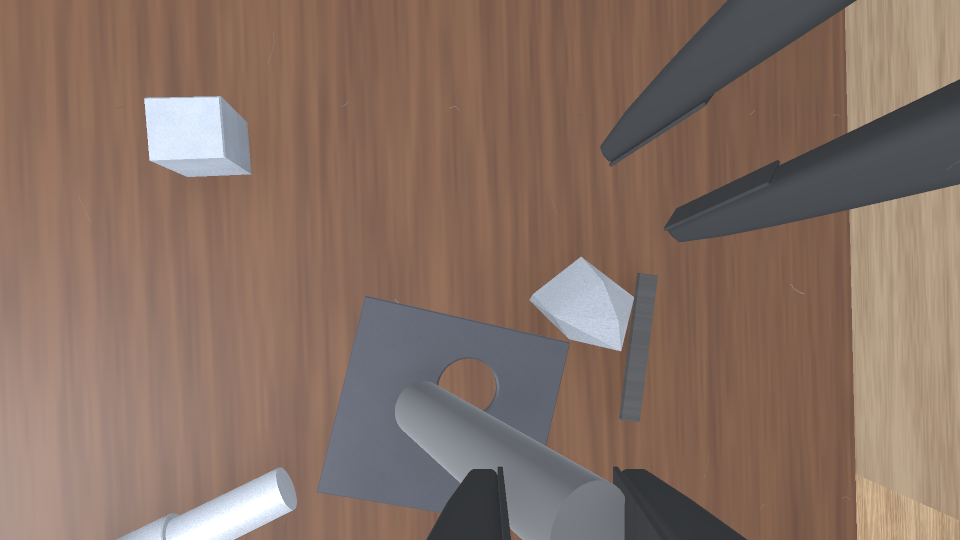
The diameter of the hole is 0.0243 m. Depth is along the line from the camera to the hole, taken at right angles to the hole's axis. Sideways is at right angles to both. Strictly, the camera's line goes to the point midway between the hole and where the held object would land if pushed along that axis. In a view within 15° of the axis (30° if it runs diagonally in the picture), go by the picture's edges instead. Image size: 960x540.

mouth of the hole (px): (468, 388)
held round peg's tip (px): (421, 408)
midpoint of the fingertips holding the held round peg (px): (557, 494)
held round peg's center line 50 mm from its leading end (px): (478, 449)
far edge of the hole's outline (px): (478, 416)
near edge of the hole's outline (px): (457, 361)
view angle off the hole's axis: 15.4°
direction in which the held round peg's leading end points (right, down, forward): [-0.45, -0.01, 0.89]
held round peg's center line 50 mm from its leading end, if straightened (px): (429, 453)
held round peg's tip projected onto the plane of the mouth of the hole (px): (420, 406)
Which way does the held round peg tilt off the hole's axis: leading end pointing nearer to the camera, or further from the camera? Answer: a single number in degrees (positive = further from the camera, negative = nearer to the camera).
-6.7
